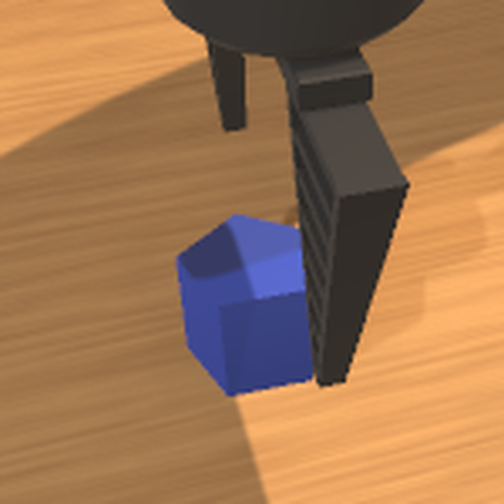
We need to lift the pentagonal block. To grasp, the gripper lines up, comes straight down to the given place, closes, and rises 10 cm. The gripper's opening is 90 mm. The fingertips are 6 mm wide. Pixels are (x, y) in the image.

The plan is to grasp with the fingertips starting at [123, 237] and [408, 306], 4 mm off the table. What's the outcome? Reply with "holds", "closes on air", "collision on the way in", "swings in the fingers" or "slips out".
closes on air
